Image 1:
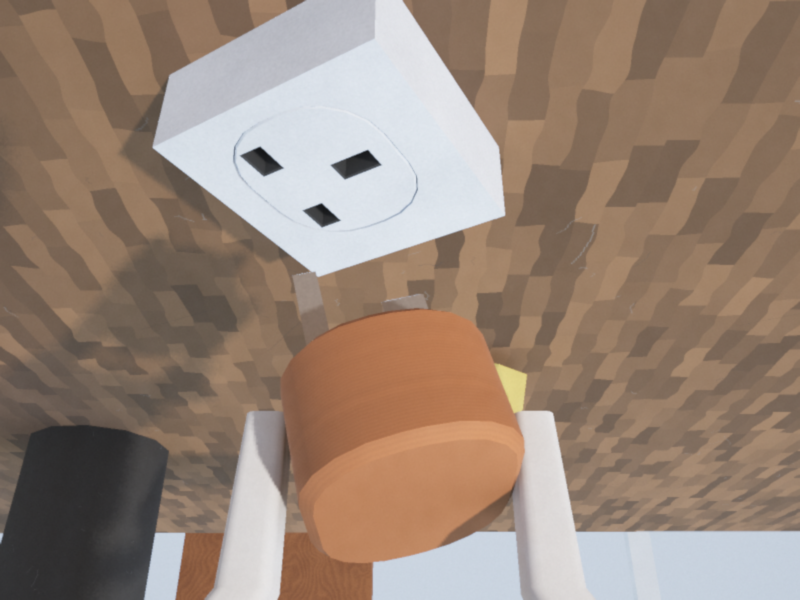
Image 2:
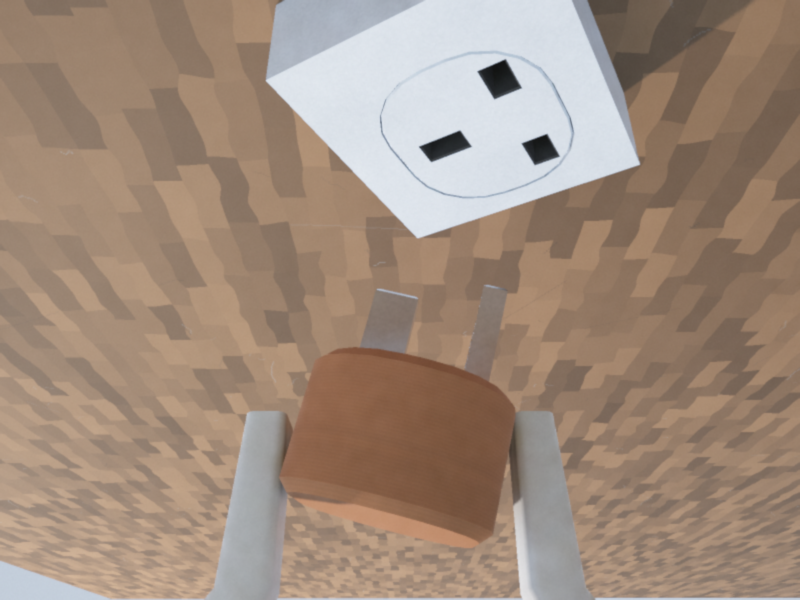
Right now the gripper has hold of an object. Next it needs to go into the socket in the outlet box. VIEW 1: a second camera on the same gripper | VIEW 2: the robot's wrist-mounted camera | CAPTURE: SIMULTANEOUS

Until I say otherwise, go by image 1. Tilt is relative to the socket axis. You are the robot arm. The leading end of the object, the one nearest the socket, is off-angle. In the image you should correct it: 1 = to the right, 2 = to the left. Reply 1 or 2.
1
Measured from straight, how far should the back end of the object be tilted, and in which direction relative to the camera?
10°, away from the camera
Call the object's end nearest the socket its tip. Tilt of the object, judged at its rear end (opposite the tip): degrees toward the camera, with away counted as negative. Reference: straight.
10°
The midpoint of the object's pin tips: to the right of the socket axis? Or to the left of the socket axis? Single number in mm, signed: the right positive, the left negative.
8.5
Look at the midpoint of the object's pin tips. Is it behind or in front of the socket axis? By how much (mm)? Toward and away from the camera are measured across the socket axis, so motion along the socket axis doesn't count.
6.4 mm in front
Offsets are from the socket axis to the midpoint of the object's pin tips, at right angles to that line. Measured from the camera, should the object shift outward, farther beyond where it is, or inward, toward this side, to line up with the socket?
Outward
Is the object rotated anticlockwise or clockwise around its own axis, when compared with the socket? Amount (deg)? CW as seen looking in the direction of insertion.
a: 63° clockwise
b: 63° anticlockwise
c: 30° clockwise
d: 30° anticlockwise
c
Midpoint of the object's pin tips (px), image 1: (363, 310)
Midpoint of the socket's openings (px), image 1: (327, 176)
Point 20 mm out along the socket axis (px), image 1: (322, 251)
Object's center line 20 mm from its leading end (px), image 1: (387, 400)
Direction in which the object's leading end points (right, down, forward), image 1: [-0.24, -0.76, 0.60]
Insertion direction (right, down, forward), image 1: [0.00, -0.86, 0.50]
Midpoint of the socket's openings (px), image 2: (478, 134)
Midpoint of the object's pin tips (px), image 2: (437, 304)
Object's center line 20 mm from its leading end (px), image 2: (411, 408)
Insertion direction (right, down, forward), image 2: [0.00, -0.86, 0.50]
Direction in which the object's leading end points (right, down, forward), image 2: [0.24, -0.90, 0.36]
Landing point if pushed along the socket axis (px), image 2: (432, 152)
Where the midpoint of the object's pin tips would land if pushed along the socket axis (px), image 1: (367, 159)
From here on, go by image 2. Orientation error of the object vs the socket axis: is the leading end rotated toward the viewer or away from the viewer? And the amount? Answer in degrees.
7° toward
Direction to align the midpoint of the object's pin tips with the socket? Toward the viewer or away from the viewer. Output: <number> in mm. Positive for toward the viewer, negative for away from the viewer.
4.5
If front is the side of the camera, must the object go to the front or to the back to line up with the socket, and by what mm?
To the front, 4.5 mm.
